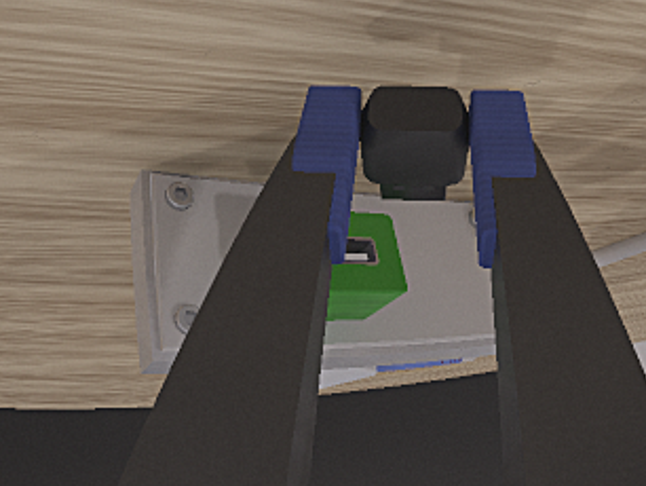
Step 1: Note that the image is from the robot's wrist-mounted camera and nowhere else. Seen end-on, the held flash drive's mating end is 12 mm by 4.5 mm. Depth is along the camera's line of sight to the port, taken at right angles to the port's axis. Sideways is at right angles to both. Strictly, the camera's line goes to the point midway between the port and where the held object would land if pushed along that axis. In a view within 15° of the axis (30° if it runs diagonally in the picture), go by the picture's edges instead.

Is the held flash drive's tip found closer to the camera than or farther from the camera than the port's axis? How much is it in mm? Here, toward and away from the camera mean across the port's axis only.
10.0 mm farther
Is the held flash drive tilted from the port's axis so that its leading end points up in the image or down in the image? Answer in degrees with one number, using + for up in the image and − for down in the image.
-18.2
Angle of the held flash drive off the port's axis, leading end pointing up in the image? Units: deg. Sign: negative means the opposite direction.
-18.2
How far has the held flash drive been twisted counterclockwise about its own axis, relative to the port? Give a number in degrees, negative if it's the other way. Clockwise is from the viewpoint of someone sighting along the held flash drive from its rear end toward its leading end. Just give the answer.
-13.8
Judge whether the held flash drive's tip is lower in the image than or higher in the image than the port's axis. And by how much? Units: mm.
0.5 mm higher
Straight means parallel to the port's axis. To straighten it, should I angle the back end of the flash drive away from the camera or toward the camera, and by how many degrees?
Away from the camera, 28.1 degrees
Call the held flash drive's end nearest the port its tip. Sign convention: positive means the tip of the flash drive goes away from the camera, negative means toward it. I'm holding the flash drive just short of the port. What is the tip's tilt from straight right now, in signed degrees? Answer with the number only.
28.1
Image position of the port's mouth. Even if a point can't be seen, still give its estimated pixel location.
(347, 250)
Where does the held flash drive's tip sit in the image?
(413, 190)
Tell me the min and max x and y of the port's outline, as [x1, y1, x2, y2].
[316, 237, 376, 262]
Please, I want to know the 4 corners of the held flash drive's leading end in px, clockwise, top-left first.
(381, 178), (445, 180), (445, 201), (380, 200)
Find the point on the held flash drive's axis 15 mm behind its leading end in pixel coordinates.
(414, 152)
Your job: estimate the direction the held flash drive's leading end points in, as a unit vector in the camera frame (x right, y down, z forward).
[-0.03, 0.52, 0.85]
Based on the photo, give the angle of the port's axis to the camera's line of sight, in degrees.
38.1
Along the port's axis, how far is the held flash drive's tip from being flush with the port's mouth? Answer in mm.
14.3 mm
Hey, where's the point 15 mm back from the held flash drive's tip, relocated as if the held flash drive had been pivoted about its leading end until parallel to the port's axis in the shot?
(460, 149)
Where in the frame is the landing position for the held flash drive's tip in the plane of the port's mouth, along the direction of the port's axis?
(375, 222)
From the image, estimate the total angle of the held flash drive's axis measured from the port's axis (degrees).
33.1
